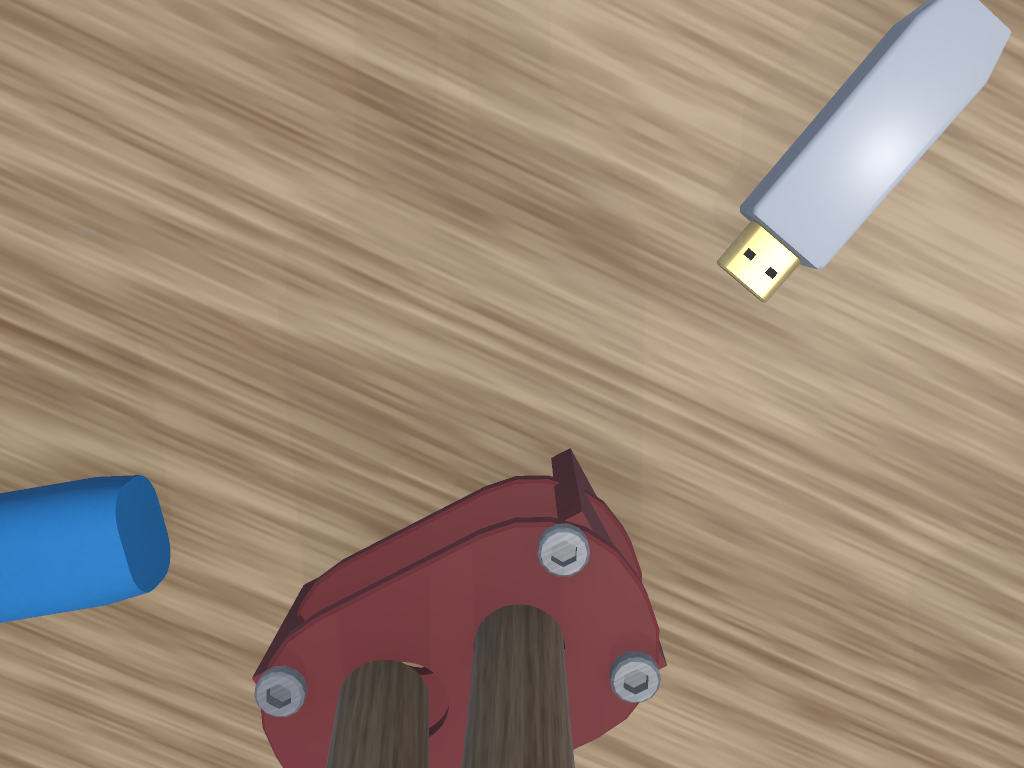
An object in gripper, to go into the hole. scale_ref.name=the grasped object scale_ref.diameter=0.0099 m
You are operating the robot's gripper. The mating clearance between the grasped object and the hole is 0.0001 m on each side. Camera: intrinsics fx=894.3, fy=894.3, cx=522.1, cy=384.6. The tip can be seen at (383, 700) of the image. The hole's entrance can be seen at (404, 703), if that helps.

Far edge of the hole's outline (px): (394, 742)
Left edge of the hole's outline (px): (360, 692)
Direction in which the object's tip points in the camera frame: [-0.10, -0.22, 0.97]
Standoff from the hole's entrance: 2 mm
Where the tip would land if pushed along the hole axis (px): (386, 690)
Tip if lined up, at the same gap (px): (401, 713)
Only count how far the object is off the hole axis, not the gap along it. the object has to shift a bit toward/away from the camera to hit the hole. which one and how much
away, 1 mm
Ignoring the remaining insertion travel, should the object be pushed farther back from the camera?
Yes.
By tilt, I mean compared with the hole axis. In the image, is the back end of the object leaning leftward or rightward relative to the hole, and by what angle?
Rightward, 6°
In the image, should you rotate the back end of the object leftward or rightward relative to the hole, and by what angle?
Leftward, 6°
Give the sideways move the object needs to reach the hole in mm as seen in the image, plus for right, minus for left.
+2 mm
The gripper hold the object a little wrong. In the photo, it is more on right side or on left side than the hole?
Left side
